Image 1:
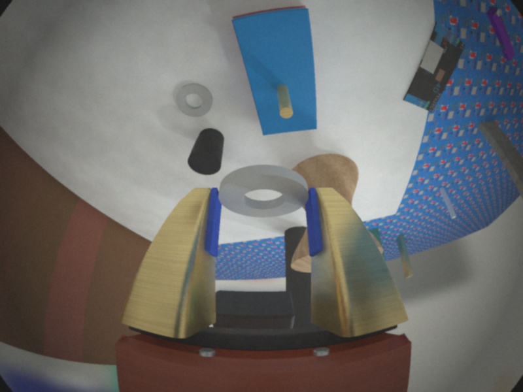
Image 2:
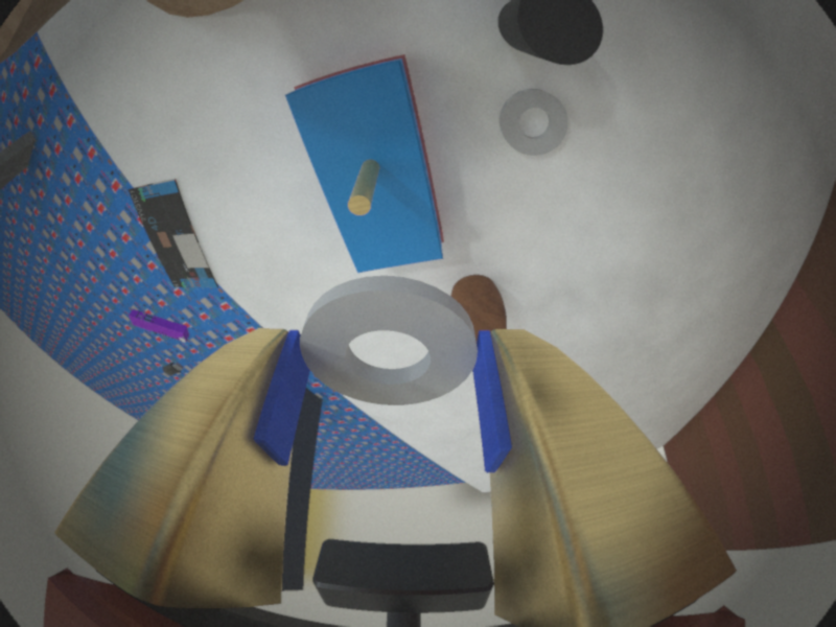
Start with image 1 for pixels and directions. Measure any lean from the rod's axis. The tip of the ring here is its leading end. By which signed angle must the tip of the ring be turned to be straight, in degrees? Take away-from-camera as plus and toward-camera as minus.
+5.5°
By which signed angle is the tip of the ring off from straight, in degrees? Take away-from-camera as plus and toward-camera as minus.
-5.5°
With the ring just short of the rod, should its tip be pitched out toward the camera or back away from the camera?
Back away from the camera
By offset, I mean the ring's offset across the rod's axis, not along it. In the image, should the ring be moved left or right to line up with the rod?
Right
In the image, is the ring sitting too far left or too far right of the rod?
Left
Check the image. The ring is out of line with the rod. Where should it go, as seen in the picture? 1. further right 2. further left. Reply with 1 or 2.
1
